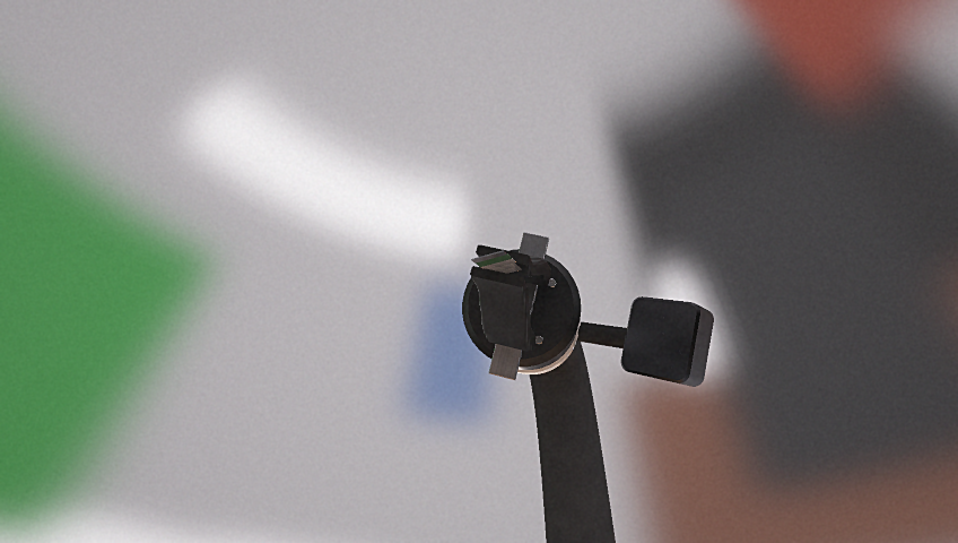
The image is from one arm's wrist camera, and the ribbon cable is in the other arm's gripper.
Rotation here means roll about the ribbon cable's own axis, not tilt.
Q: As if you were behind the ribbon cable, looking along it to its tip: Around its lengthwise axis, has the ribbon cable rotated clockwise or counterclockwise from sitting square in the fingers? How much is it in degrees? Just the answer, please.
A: clockwise, 24.2 degrees
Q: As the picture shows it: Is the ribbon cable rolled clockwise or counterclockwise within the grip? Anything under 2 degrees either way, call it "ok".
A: counterclockwise
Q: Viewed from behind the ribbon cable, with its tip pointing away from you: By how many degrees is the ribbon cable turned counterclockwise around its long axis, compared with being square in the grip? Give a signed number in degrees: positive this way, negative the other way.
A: -24.2
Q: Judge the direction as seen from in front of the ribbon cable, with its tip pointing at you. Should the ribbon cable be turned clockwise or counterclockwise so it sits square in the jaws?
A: clockwise
